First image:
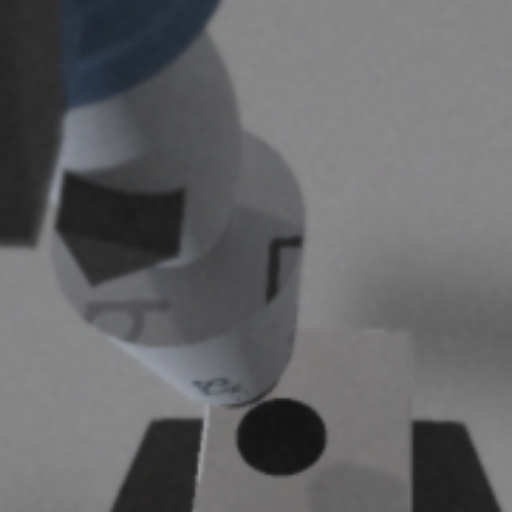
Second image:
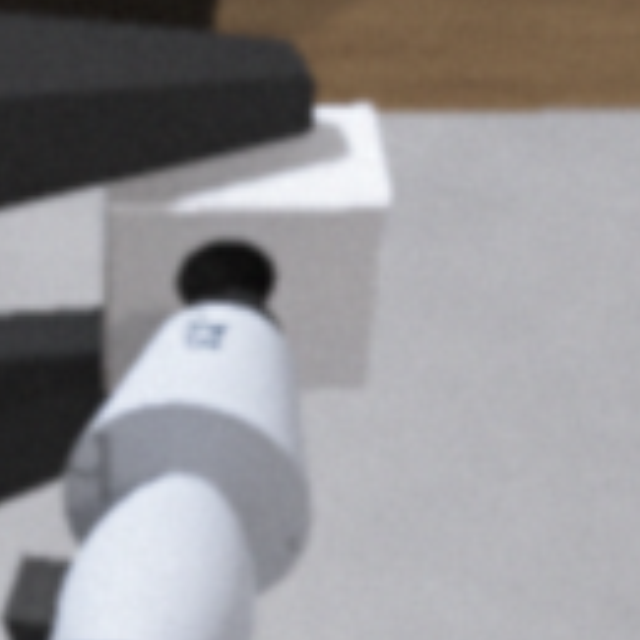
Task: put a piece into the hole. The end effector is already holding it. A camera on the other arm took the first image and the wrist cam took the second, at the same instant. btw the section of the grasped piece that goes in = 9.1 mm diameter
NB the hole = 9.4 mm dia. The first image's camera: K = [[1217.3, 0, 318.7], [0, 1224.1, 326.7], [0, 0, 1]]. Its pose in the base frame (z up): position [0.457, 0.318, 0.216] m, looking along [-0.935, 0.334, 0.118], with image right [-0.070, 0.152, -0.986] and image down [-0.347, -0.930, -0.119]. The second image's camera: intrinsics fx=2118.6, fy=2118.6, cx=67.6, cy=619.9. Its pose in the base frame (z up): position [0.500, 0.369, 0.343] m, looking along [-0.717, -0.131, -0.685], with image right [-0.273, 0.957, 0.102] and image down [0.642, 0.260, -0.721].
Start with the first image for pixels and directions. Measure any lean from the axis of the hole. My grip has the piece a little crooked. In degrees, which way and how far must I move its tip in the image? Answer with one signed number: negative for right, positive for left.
7.7°

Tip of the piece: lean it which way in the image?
Left

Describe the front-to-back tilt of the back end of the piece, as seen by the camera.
Leaning toward the camera

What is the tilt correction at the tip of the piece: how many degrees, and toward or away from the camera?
10.9° toward the camera

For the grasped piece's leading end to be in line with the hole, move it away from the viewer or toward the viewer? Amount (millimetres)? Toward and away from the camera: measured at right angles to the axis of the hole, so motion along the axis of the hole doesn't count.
0.4 mm toward
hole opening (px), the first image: (281, 436)
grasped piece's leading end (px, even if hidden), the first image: (241, 372)
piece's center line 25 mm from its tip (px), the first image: (185, 247)
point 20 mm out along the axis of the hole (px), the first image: (276, 319)
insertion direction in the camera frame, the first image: [0.00, 0.59, 0.80]
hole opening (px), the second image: (226, 280)
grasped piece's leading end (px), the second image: (235, 324)
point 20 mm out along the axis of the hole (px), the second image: (240, 419)
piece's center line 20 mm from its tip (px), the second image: (201, 451)
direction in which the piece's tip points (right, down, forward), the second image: [0.20, -0.62, 0.76]
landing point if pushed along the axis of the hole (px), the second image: (227, 248)
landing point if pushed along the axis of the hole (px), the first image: (246, 435)
